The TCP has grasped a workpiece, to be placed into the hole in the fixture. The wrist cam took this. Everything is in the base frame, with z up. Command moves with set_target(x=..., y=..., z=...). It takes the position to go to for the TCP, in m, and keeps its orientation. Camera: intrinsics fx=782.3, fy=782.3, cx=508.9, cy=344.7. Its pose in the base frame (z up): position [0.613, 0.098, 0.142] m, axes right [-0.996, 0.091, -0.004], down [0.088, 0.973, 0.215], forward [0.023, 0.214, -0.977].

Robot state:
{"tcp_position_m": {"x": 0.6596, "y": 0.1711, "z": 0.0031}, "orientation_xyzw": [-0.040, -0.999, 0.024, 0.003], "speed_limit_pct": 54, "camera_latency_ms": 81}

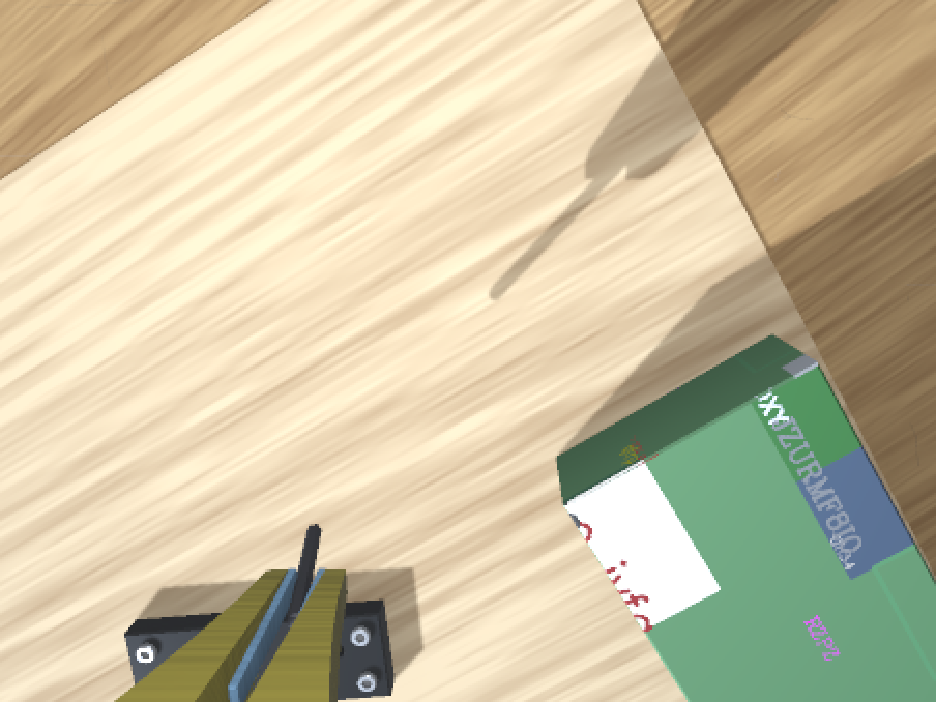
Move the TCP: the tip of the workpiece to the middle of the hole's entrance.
set_target(x=0.6664, y=0.2173, z=-0.0219)
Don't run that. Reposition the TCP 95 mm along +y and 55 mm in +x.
set_target(x=0.7146, y=0.2661, z=0.0031)
